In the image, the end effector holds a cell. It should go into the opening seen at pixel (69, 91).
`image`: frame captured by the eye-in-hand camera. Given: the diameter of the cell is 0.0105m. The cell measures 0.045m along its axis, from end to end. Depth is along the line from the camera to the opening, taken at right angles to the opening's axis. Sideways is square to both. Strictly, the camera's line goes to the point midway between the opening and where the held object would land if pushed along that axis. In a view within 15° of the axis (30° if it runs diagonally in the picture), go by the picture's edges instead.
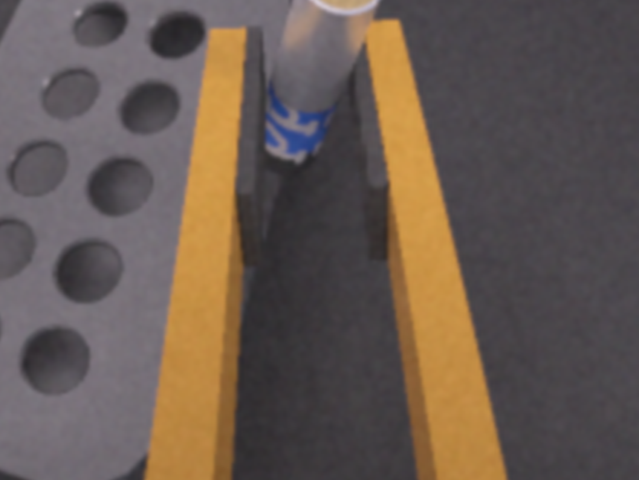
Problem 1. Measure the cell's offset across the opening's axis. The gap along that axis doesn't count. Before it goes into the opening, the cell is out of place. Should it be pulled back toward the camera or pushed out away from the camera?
Pushed out
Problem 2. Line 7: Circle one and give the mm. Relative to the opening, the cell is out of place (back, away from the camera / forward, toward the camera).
Forward, toward the camera, 36 mm
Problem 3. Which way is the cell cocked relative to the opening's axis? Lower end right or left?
Left
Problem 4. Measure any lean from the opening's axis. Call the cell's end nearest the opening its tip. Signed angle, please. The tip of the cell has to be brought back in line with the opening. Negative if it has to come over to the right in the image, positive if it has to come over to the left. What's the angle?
-16.8°
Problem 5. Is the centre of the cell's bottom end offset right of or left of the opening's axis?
Right
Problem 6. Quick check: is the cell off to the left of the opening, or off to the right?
It's off to the right.
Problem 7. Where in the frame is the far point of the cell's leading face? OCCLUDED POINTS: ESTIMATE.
(270, 123)
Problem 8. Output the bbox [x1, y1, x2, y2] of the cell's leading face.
[253, 121, 314, 175]
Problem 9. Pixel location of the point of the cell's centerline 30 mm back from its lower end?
(320, 43)
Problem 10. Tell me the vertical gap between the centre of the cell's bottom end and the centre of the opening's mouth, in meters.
0.008 m
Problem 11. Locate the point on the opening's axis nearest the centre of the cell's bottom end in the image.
(55, 70)
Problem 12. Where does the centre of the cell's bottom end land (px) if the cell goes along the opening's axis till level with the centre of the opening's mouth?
(291, 168)
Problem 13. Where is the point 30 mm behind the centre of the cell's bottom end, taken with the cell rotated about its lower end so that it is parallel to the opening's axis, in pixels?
(248, 46)
